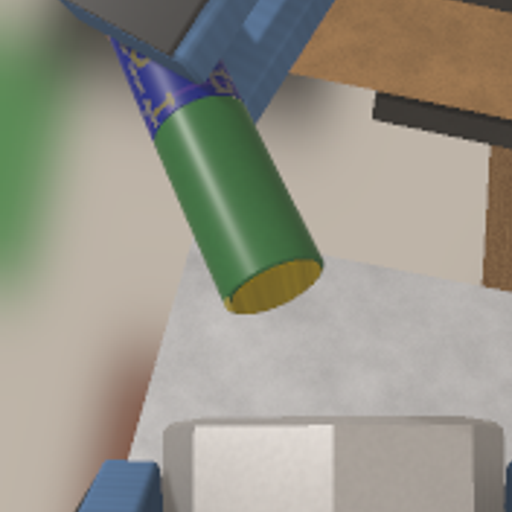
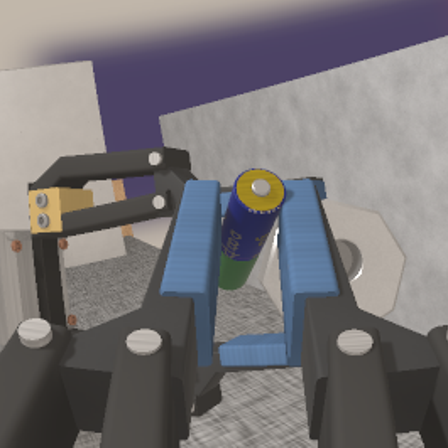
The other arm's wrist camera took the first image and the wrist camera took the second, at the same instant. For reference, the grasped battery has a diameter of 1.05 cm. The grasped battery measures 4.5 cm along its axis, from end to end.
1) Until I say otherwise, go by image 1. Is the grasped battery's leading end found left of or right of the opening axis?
Left

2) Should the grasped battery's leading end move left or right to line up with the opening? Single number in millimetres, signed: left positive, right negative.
-4.0

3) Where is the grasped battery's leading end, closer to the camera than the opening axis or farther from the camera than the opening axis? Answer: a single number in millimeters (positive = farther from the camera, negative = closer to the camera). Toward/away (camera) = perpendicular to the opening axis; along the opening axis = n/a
-32.4

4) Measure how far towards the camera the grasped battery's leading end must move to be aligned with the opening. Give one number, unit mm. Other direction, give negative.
-32.4

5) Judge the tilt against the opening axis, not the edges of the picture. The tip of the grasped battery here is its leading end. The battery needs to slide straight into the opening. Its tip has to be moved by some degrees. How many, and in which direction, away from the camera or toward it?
11.9 degrees, away from the camera.

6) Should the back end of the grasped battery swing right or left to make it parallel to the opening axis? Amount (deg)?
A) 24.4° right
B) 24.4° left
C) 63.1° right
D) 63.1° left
A
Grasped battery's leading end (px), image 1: (276,288)
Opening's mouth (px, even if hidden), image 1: (312,425)
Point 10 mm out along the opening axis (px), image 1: (312,348)
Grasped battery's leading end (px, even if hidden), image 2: (228,272)
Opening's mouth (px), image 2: (340,261)
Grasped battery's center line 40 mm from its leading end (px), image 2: (256,199)
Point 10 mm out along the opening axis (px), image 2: (349,263)
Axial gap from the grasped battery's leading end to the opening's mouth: 11.6 mm
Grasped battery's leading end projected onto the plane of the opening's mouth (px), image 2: (227,269)
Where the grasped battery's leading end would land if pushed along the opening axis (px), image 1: (276,409)

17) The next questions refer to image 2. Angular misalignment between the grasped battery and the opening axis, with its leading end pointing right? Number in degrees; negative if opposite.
-6.6

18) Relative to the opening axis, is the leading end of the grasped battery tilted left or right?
Left
